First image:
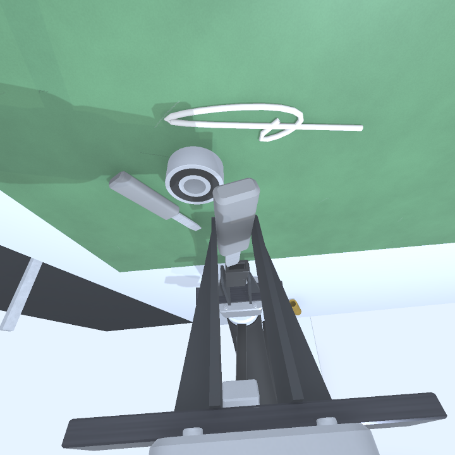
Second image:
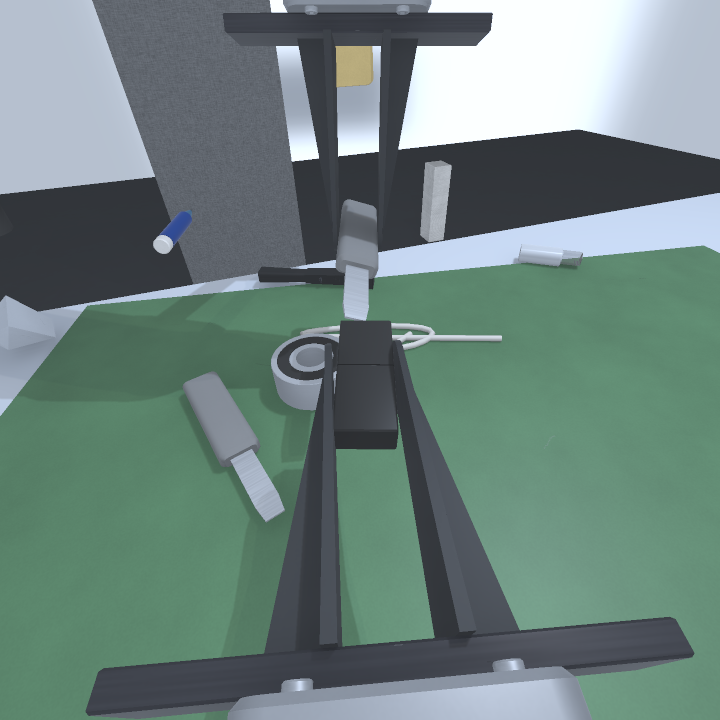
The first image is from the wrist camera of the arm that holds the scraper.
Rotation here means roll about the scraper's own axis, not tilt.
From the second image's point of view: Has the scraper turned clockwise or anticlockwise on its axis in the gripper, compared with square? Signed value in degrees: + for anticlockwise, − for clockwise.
-16
